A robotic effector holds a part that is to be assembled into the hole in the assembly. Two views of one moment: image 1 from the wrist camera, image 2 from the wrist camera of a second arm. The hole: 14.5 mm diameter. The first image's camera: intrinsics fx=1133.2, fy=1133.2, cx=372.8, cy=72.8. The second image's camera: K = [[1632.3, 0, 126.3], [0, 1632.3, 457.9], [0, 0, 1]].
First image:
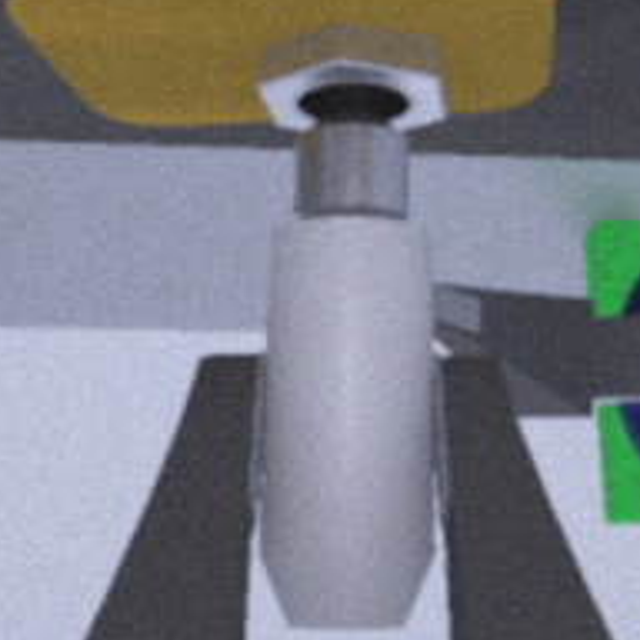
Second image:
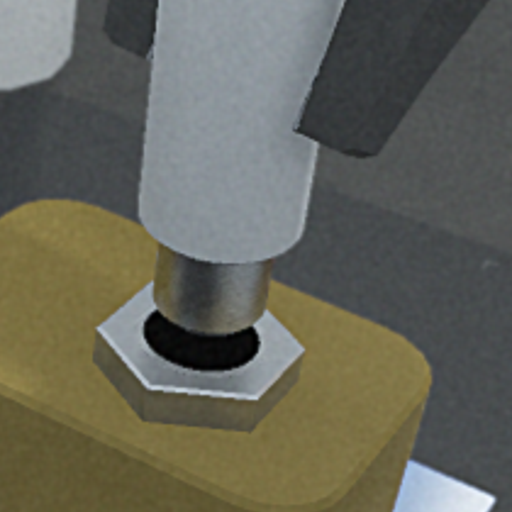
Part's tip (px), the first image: (352, 126)
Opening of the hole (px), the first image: (354, 104)
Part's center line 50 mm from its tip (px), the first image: (347, 564)
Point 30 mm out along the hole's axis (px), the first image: (352, 345)
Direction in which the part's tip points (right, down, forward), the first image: [0.00, -0.93, 0.37]
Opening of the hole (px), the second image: (201, 336)
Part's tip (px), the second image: (207, 311)
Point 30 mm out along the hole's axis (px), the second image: (239, 116)
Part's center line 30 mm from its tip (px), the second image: (238, 91)
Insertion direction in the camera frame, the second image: [-0.11, 0.76, 0.64]
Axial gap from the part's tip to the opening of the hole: 3.2 mm
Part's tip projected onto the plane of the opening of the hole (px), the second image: (203, 333)
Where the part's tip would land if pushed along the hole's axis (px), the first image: (352, 102)

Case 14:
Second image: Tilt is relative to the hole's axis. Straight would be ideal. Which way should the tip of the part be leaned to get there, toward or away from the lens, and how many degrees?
Toward the lens, 2°

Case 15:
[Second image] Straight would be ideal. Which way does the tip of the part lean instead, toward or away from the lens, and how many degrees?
Away from the lens, 2°

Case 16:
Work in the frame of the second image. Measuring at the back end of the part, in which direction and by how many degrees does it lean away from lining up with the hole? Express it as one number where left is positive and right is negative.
+2°
